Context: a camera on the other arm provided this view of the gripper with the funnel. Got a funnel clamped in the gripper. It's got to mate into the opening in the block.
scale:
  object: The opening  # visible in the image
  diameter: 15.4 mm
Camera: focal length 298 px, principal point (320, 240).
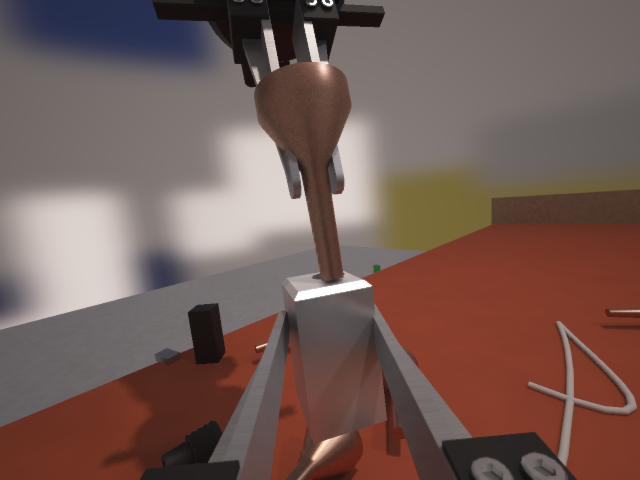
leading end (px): (332, 278)
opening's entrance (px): (328, 275)
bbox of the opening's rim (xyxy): [311, 271, 344, 279]
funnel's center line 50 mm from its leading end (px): (313, 162)
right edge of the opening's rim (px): (344, 273)
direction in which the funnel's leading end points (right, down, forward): [0.17, 0.98, -0.06]
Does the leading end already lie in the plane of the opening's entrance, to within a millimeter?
yes
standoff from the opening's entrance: 0.9 mm
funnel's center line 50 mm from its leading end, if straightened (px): (318, 157)
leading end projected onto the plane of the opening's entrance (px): (332, 280)
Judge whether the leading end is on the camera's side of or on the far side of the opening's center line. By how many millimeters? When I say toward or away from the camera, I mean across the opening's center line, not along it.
Can't tell exactly from this view: somewhere between 20.0 mm to the camera's side and 10.0 mm to the camera's side. I'd look again from closer, or from another side.
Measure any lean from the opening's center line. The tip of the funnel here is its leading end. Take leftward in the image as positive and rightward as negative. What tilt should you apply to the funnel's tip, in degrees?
3°
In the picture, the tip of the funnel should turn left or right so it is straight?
left
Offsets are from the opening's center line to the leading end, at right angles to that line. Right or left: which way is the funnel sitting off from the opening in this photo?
right
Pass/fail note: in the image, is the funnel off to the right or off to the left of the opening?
Off to the right
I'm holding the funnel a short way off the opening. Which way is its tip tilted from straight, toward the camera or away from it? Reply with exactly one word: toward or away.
toward
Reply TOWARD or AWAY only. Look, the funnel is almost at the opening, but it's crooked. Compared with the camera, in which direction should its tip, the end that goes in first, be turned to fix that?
AWAY
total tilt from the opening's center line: 9°
